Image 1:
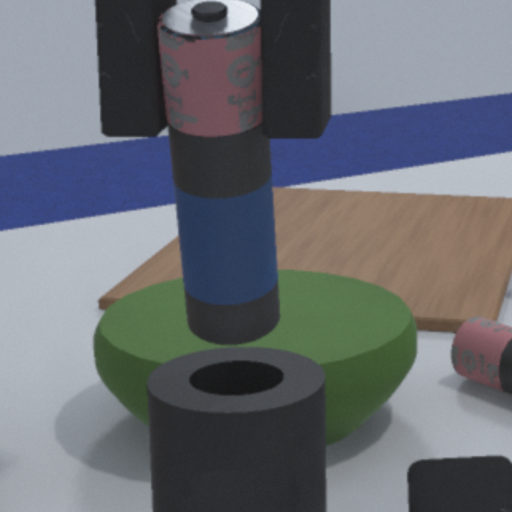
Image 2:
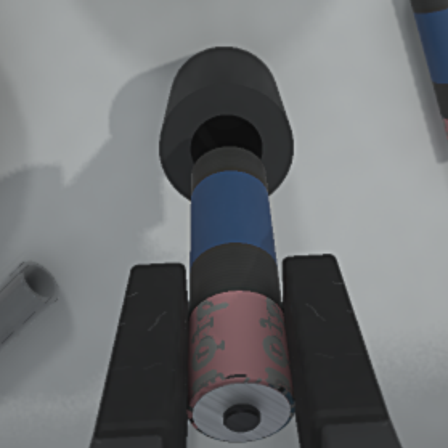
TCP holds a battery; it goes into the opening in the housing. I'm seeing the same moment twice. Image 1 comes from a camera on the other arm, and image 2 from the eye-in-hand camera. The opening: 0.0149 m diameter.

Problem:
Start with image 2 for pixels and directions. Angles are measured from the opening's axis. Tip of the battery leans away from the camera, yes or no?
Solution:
No

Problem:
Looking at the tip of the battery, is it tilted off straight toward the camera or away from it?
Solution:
Toward
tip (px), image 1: (234, 319)
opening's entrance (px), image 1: (236, 377)
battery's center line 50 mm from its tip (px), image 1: (210, 15)
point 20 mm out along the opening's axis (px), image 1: (233, 254)
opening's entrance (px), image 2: (226, 149)
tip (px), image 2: (228, 175)
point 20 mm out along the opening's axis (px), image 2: (228, 188)
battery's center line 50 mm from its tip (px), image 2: (241, 413)
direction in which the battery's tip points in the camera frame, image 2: [-0.05, -0.55, 0.83]
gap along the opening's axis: 10.1 mm
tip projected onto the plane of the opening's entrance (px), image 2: (227, 156)
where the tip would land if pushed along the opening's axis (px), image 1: (235, 381)

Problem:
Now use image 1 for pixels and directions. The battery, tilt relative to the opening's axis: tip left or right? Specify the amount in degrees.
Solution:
right, 2°

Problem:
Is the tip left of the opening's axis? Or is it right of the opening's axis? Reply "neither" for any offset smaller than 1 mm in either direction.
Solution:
neither

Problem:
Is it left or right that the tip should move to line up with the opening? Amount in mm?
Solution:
right, 0.2 mm
